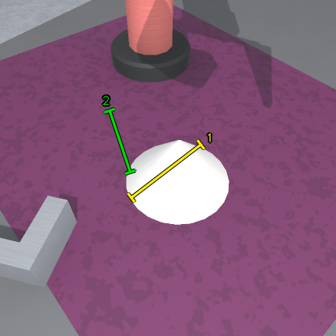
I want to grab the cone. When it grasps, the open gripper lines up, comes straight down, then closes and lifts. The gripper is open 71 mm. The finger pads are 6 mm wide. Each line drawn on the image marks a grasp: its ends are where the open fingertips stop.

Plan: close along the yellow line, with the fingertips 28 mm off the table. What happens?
It slips out of the fingers as they lift.
